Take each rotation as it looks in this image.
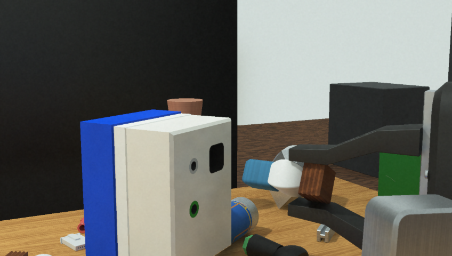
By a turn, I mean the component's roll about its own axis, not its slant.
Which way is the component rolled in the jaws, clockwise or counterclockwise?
Clockwise
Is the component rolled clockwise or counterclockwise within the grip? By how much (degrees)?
Clockwise, 27°
